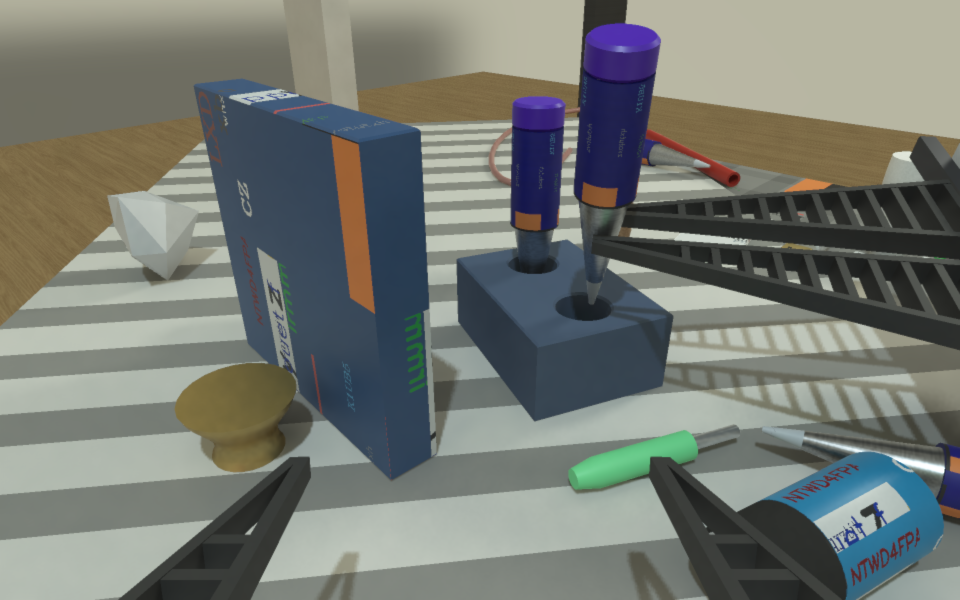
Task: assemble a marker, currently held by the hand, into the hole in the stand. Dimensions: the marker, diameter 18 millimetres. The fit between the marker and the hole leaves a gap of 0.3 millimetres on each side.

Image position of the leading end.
[591, 302]

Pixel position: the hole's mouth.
[583, 305]

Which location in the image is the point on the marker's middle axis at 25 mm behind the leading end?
[598, 242]

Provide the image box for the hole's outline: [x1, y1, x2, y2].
[555, 293, 611, 319]

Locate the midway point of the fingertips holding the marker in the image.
[593, 229]

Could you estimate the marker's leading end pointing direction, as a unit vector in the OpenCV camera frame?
[0.03, 0.75, 0.66]

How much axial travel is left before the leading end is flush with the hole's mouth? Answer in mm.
1.3 mm

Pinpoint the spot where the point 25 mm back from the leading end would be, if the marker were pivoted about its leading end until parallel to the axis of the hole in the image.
[597, 232]

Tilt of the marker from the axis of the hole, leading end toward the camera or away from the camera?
away

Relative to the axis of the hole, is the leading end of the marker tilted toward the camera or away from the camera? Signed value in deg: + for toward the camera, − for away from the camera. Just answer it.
-13

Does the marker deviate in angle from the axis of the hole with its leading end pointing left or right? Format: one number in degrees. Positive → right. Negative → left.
-1

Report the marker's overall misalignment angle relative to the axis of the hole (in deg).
13
